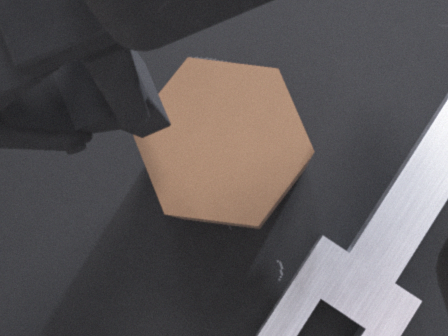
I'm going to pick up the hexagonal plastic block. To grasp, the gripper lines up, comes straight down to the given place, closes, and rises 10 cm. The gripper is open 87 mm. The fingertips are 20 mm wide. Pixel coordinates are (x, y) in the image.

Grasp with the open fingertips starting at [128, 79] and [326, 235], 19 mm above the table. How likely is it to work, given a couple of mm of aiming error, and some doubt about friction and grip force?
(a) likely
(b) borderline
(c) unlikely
a
